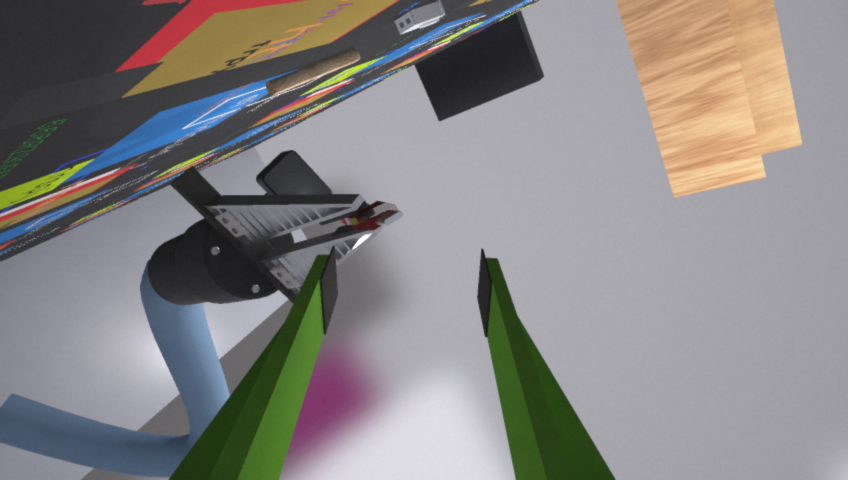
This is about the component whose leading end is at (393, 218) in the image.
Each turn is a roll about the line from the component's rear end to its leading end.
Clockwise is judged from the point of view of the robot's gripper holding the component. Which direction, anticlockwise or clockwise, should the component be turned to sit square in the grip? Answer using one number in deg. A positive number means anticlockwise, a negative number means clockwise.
-14
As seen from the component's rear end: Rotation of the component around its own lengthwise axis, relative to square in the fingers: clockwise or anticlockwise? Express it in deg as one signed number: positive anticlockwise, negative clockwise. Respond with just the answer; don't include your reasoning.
14
